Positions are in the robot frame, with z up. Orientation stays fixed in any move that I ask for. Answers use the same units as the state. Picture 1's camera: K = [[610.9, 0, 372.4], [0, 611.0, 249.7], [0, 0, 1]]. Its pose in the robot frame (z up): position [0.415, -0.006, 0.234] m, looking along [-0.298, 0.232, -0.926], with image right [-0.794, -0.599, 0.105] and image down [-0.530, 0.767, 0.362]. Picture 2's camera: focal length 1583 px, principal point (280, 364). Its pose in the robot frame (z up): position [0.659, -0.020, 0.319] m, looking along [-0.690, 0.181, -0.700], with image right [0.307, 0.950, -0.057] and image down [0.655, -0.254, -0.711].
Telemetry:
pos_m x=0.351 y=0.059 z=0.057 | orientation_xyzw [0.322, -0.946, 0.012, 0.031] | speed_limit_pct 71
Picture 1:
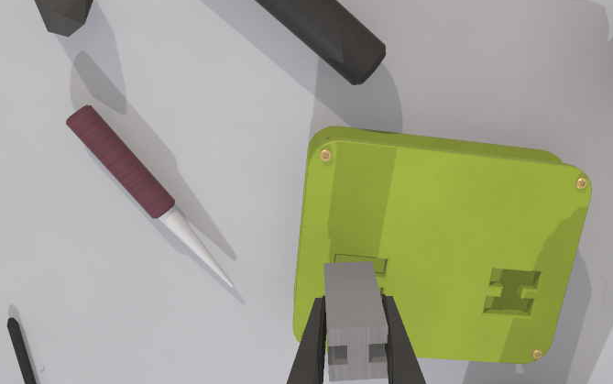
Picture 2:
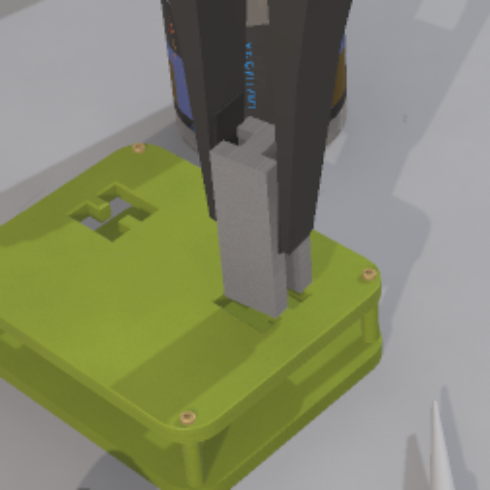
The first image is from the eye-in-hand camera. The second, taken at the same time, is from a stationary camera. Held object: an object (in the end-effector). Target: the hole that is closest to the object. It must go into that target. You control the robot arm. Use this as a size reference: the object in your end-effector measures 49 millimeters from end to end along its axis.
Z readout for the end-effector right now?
0.057
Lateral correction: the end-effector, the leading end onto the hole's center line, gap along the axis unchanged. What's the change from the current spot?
x=-0.005 y=-0.001 z=0.000
